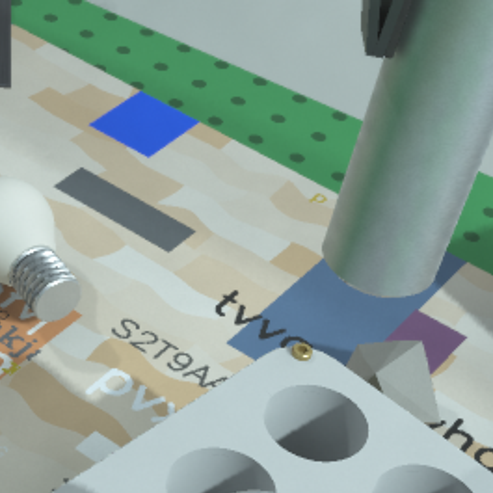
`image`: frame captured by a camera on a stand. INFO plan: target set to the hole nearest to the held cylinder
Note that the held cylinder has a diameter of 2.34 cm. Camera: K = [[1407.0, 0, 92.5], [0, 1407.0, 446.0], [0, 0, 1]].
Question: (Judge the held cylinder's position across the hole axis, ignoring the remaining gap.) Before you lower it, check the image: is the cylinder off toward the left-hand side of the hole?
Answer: No

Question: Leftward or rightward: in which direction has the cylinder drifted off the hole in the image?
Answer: Rightward

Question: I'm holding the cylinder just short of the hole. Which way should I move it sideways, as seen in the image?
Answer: Left.

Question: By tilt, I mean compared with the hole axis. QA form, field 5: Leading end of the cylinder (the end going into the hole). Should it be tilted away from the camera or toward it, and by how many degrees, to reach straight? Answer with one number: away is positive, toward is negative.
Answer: 3°

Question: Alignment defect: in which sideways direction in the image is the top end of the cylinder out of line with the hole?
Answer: Right

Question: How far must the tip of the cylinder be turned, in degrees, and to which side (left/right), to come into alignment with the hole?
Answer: 2 degrees, right

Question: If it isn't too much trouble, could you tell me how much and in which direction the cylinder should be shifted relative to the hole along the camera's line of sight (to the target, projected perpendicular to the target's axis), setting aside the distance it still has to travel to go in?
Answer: 5 mm toward the camera
